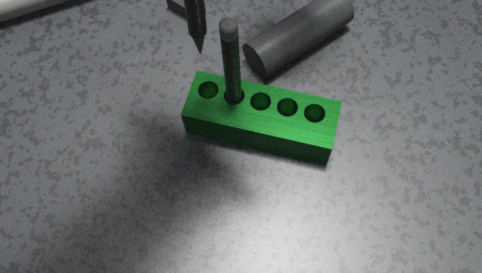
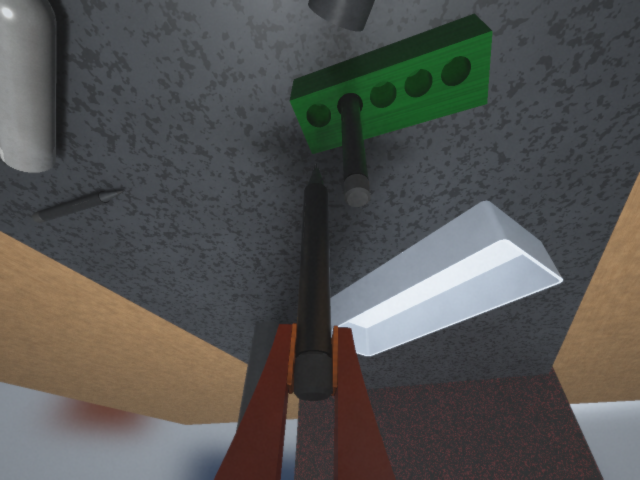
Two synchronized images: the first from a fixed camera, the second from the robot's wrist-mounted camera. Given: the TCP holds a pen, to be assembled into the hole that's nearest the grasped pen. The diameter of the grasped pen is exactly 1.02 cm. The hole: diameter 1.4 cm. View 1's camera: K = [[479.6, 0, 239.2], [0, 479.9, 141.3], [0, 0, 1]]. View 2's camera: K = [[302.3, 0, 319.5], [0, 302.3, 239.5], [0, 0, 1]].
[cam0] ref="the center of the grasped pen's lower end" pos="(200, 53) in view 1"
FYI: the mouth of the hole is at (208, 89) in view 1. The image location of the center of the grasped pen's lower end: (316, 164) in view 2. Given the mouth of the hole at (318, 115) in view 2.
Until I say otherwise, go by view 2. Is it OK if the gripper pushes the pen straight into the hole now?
Yes. It's lined up and straight, so push it straight in.
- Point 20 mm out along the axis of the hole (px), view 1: (205, 73)
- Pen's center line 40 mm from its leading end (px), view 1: (194, 7)
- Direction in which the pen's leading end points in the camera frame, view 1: [0.00, 0.42, 0.91]
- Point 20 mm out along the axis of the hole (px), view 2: (317, 135)
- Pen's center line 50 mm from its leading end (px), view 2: (315, 245)
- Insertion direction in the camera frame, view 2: [0.02, -0.77, 0.64]
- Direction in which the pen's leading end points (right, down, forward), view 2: [0.00, -0.75, 0.66]
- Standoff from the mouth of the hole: 43.1 mm
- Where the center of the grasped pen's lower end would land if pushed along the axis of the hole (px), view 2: (318, 117)
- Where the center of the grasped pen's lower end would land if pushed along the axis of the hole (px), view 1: (207, 90)
